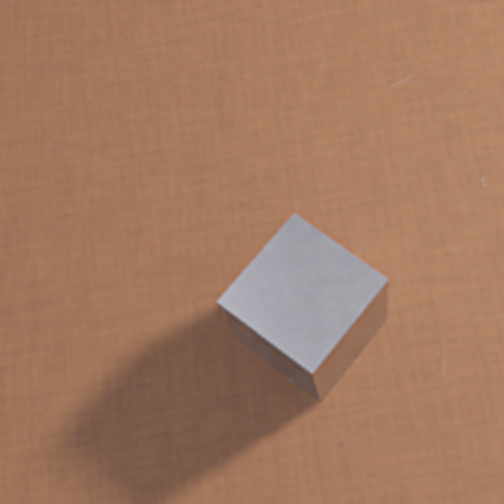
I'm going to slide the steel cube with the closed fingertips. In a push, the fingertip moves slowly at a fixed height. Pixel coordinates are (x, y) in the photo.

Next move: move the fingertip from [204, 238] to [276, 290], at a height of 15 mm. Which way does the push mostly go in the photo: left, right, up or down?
right

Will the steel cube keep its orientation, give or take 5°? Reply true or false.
true
